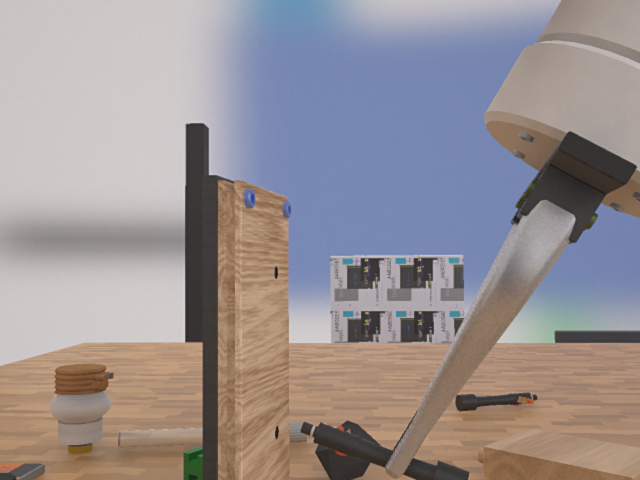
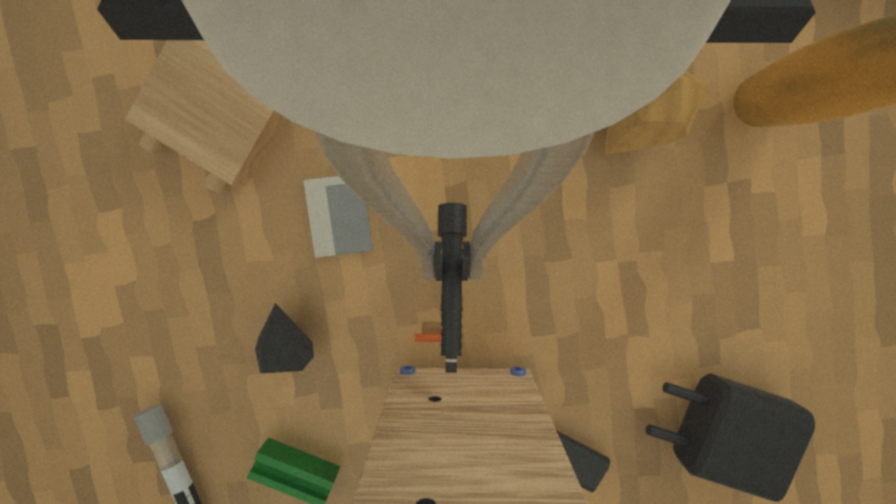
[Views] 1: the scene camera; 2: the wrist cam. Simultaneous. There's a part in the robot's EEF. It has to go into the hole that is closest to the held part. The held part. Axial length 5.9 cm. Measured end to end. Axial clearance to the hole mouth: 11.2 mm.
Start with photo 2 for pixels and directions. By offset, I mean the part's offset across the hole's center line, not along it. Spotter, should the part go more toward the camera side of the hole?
No
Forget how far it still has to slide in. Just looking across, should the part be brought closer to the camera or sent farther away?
farther away
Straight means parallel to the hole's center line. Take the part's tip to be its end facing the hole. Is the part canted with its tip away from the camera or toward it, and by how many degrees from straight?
Tip toward the camera, 17°
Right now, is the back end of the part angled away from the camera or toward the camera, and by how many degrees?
Away from the camera, 17 degrees
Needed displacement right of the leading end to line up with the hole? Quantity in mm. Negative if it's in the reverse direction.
-5.6
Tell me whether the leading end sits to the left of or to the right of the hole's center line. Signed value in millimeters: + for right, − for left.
5.6
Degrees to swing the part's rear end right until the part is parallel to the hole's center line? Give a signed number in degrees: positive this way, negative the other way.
0
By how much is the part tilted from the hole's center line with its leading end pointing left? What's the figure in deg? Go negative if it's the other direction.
0
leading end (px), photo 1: (302, 426)
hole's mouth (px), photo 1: (276, 432)
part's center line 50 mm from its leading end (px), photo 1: (438, 477)
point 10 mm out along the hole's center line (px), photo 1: (303, 433)
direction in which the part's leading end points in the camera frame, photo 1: [-0.93, -0.28, 0.22]
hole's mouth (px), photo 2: (435, 398)
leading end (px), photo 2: (451, 372)
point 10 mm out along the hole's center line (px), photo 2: (435, 371)
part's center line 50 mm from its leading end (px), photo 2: (452, 230)
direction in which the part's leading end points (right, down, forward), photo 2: [-0.01, 0.98, -0.18]
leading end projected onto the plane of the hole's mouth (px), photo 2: (450, 403)
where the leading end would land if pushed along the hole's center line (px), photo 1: (272, 425)
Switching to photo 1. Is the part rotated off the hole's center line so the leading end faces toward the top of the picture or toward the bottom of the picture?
up
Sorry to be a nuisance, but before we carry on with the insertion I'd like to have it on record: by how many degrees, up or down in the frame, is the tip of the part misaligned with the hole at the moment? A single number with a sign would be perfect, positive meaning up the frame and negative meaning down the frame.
+17°
